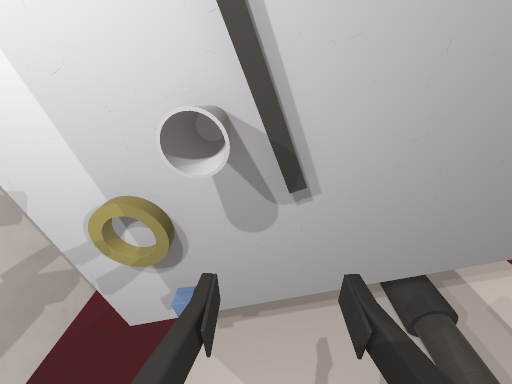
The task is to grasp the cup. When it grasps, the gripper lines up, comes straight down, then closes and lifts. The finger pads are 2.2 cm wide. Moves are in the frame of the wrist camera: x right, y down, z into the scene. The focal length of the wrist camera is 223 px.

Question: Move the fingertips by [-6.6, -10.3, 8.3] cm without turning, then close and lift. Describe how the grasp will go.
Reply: It's held firmly, and lifts cleanly.

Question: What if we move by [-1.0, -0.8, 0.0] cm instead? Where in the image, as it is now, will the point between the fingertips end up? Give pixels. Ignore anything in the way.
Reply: [262, 272]

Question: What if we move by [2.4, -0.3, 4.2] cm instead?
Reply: [305, 259]
